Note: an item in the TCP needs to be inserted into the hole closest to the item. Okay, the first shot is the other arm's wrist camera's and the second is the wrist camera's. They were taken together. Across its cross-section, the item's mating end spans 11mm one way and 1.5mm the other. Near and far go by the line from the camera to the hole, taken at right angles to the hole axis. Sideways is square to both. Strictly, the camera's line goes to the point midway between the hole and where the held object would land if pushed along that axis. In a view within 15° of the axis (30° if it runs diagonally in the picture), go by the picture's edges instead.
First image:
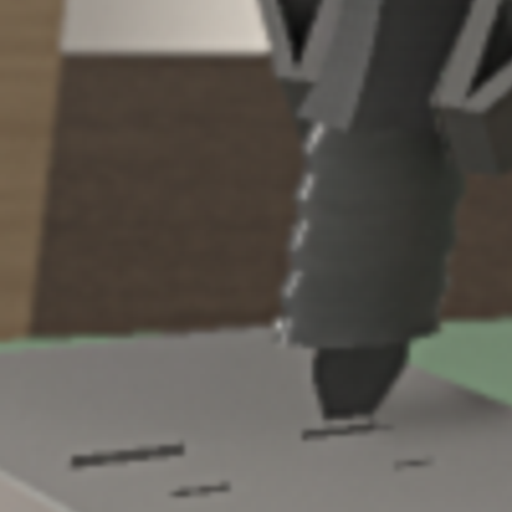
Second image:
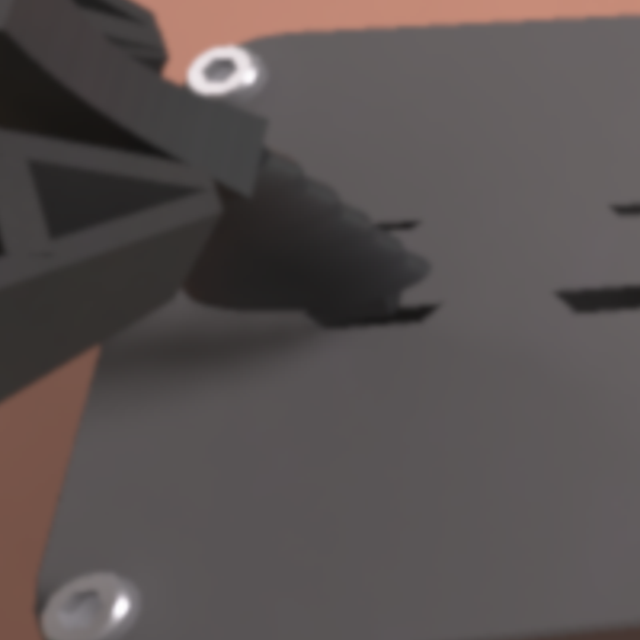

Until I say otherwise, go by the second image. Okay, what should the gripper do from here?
It's lined up and straight, so guide it straight in.

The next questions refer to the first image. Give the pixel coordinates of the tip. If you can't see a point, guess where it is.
(345, 417)

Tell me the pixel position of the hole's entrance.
(345, 430)

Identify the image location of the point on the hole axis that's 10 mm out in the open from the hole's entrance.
(362, 321)

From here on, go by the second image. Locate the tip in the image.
(364, 313)

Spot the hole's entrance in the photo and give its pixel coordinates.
(371, 317)

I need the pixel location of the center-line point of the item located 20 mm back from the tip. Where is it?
(201, 209)

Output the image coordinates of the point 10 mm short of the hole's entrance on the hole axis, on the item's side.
(298, 271)

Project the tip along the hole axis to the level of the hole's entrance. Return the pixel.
(372, 318)

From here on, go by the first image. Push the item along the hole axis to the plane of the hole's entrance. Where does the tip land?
(343, 430)
